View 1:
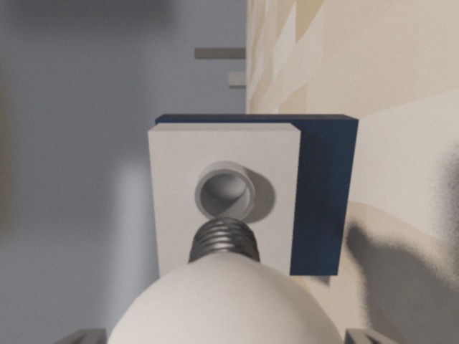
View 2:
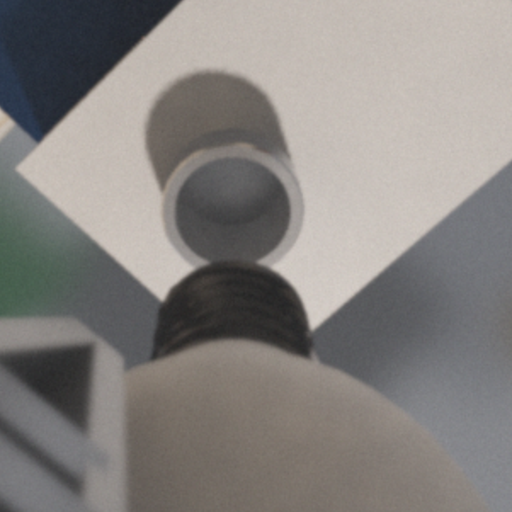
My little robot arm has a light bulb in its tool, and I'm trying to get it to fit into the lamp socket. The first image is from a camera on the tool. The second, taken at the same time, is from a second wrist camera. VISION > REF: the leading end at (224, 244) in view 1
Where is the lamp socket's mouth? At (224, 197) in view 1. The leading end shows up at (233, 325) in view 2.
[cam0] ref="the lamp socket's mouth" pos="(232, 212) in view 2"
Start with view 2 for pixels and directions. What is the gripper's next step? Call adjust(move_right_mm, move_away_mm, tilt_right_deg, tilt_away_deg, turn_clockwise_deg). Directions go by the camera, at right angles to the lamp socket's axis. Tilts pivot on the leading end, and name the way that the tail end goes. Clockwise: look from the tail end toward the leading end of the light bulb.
adjust(0.4, -0.3, 1, 0, 0)
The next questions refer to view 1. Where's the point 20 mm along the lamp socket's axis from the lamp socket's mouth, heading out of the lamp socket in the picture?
(224, 222)
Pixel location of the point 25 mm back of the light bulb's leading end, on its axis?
(225, 318)
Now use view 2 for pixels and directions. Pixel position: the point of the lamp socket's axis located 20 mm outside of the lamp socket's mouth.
(234, 269)
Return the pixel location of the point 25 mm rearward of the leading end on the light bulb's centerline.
(233, 495)
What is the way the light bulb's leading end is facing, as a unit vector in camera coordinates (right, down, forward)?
[-0.01, -0.26, 0.97]
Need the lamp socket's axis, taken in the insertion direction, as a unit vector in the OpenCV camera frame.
[-0.02, -0.26, 0.97]
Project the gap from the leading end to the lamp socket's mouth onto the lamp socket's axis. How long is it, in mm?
33.2 mm
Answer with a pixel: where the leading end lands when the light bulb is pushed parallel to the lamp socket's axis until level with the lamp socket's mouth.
(230, 215)
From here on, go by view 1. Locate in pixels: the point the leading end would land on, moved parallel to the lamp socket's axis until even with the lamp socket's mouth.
(224, 195)
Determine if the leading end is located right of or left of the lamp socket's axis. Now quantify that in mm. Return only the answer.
0.0 mm
